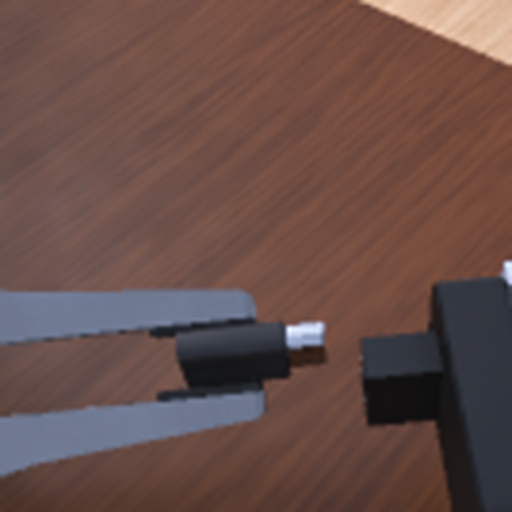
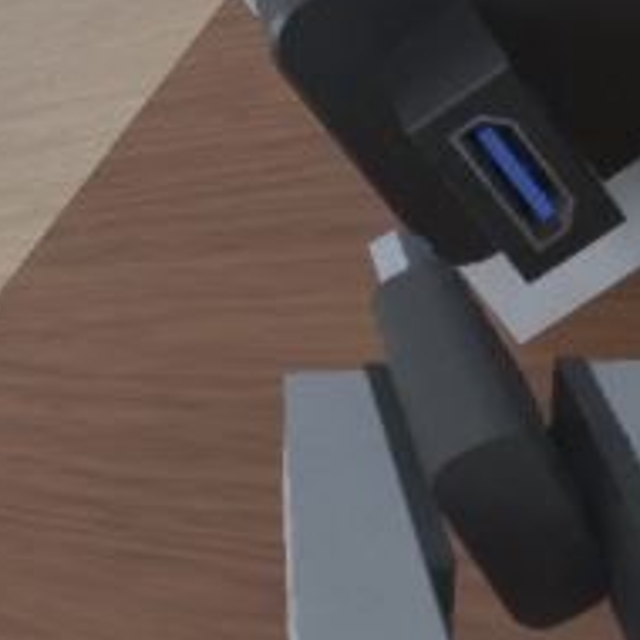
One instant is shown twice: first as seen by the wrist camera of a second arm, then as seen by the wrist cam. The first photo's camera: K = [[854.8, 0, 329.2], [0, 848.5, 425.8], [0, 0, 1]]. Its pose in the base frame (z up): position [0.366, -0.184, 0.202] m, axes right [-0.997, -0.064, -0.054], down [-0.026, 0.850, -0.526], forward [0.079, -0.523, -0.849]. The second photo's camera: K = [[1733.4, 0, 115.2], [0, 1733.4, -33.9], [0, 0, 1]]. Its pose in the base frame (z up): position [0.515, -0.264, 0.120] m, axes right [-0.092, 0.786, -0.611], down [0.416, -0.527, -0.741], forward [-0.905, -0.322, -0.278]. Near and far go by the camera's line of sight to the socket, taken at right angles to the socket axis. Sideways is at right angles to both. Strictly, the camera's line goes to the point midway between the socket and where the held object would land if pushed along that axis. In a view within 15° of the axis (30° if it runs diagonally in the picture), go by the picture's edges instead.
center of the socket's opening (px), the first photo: (363, 384)
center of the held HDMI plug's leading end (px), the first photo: (325, 346)
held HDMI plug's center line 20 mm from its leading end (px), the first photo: (242, 354)
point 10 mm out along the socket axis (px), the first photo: (321, 388)
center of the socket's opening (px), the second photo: (519, 177)
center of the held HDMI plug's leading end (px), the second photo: (427, 289)
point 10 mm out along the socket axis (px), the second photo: (547, 228)
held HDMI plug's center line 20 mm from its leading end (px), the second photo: (477, 418)
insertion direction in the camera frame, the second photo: [-0.03, -0.33, 0.94]
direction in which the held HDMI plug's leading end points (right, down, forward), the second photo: [-0.03, -0.33, 0.94]
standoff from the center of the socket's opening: 0.8 cm
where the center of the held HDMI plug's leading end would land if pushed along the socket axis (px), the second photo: (410, 246)
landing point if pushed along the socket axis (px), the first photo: (358, 342)
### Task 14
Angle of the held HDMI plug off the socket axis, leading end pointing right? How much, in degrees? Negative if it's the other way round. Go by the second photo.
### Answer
0
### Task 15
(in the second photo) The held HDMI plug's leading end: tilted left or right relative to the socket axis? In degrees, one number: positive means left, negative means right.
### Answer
0
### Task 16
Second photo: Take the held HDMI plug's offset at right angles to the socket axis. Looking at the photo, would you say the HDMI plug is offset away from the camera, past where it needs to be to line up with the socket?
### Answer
Yes
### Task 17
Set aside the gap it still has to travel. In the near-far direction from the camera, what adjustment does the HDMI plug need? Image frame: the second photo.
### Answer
Move it nearer the camera.
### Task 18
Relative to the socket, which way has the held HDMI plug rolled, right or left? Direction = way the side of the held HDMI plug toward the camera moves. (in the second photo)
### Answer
right
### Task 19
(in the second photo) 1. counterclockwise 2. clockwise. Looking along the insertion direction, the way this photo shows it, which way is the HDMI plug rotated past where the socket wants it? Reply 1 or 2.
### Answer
2
